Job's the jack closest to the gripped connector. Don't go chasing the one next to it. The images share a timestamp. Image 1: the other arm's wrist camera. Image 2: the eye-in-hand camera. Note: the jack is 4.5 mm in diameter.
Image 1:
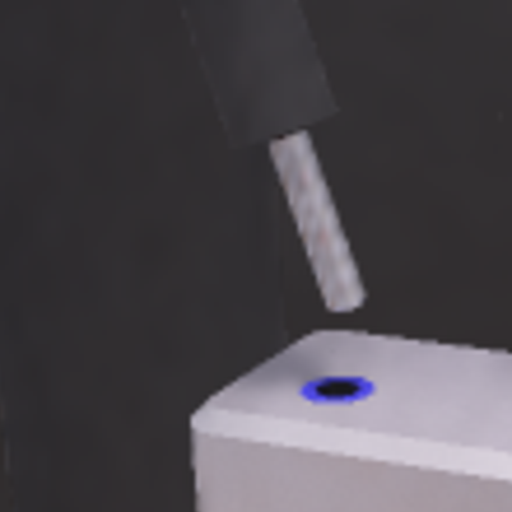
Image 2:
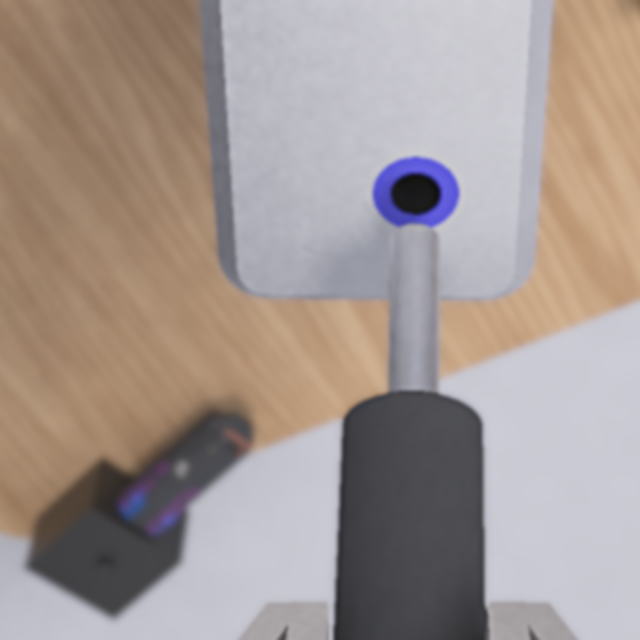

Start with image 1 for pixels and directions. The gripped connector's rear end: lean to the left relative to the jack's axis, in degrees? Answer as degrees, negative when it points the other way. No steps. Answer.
16

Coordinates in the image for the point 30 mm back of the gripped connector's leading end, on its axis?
(240, 6)

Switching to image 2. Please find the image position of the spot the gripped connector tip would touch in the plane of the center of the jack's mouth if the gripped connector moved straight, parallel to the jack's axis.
(415, 175)

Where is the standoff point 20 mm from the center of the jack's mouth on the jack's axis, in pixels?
(416, 338)

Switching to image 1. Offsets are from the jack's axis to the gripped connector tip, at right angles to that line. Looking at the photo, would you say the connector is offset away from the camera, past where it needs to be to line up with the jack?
No

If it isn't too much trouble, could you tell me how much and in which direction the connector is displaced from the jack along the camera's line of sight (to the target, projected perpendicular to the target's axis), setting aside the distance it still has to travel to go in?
0.9 mm toward the camera

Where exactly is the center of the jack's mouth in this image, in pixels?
(337, 389)

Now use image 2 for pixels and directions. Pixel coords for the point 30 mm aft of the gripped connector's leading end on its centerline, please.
(410, 574)

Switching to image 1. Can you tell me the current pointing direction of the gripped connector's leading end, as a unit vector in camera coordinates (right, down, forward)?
[0.31, 0.90, 0.31]

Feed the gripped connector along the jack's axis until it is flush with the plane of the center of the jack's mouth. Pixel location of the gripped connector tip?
(354, 391)

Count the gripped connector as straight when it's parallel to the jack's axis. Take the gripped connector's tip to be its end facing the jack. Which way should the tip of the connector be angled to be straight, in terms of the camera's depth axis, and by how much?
Away from the camera, 10°

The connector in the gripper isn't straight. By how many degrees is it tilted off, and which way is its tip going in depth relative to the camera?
10°, tip toward the camera

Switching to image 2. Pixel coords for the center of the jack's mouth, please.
(415, 193)

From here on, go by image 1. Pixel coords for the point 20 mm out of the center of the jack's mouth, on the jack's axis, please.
(323, 193)

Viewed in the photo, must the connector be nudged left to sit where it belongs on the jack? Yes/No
Yes

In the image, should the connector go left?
Yes

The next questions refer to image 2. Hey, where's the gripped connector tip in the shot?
(415, 233)

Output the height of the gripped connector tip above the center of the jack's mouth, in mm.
8.8 mm

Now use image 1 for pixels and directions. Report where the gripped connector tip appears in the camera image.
(348, 307)
